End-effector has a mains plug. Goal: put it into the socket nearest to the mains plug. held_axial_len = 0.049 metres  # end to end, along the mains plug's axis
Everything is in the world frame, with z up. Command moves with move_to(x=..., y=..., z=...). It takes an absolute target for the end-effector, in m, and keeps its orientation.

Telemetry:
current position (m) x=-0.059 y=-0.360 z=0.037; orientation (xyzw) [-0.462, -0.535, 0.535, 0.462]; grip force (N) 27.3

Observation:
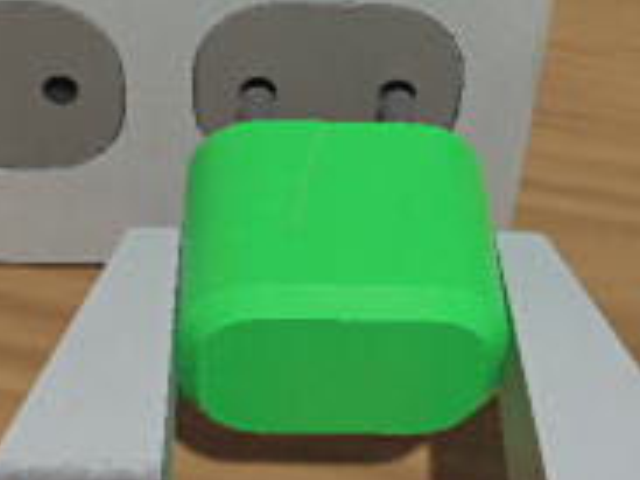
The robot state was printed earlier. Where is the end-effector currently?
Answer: x=-0.059 y=-0.360 z=0.037
